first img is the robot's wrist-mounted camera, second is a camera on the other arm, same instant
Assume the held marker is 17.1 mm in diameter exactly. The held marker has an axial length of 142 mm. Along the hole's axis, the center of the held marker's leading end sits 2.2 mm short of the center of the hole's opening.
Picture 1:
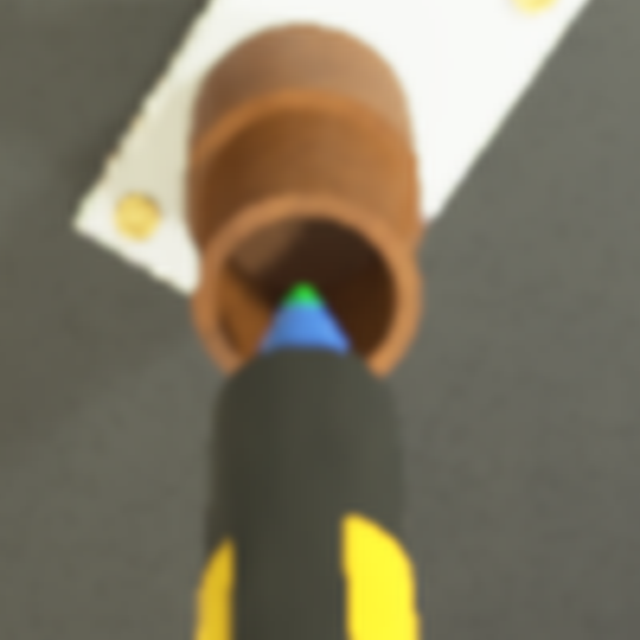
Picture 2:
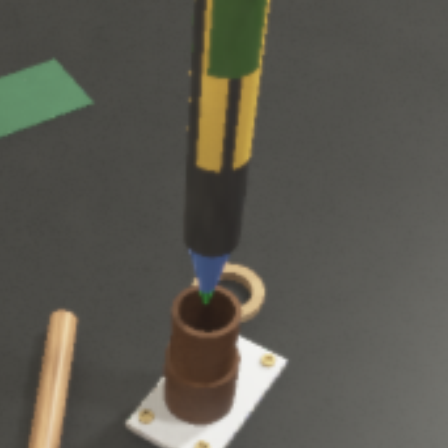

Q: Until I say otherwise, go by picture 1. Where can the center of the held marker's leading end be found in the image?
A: (302, 296)

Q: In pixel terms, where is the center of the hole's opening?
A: (306, 301)

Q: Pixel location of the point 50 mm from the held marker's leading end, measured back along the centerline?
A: (307, 540)

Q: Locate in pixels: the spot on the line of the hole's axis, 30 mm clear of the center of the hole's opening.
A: (309, 435)

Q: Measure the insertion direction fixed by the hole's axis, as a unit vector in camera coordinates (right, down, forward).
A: [-0.01, -0.50, 0.86]

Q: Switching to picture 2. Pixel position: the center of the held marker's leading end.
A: (205, 302)

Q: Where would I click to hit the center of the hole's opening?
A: (206, 310)

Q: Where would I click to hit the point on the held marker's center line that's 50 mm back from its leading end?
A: (216, 181)

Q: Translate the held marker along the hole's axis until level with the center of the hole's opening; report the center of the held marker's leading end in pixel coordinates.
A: (205, 306)

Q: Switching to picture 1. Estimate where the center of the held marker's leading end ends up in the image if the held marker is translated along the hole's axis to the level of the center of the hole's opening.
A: (301, 287)

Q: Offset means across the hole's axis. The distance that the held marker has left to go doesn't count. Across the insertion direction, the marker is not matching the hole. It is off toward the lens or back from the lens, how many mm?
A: Toward the lens, 1.5 mm.
